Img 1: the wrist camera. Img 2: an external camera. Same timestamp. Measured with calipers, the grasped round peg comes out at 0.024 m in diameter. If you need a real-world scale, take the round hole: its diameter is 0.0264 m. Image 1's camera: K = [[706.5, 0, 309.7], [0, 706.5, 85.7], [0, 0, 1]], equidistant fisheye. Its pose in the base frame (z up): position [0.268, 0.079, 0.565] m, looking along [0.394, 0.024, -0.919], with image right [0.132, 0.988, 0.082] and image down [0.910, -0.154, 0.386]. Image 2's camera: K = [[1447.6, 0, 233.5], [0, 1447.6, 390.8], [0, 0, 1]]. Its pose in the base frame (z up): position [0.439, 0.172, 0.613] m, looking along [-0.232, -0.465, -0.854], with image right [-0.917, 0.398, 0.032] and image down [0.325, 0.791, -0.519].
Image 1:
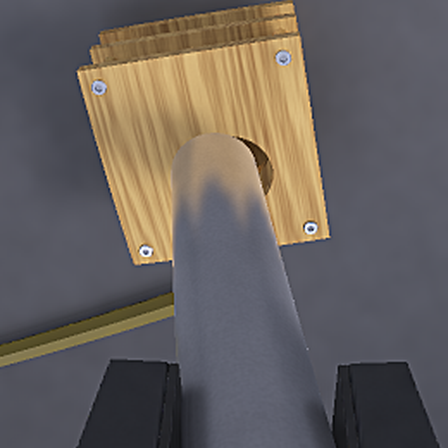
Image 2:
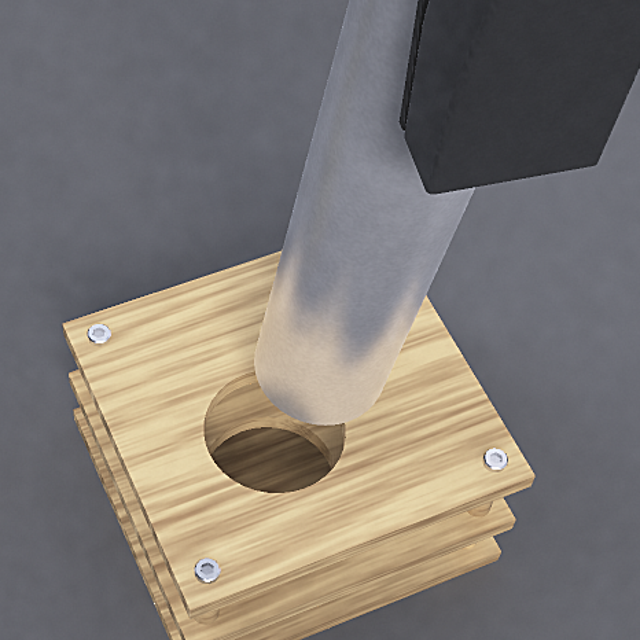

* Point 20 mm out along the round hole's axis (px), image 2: (281, 372)
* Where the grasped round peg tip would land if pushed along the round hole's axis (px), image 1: (214, 150)
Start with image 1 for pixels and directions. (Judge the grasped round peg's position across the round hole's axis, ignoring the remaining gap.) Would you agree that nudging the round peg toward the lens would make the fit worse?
Yes
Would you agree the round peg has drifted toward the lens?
Yes
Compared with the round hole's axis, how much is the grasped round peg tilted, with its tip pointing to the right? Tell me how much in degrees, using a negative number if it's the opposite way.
-6
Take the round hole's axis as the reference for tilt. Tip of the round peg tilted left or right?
Left
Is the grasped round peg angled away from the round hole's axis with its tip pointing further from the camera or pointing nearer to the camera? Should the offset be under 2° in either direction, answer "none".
Further
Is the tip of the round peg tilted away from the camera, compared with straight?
Yes
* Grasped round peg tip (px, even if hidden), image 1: (213, 169)
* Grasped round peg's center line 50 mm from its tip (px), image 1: (227, 269)
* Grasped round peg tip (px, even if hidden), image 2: (318, 370)
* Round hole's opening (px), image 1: (229, 175)
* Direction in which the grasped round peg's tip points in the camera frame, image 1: [-0.18, -0.33, 0.93]
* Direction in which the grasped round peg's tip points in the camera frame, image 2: [-0.11, 0.44, 0.89]
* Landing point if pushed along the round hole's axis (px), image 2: (313, 402)
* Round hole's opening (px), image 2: (274, 429)
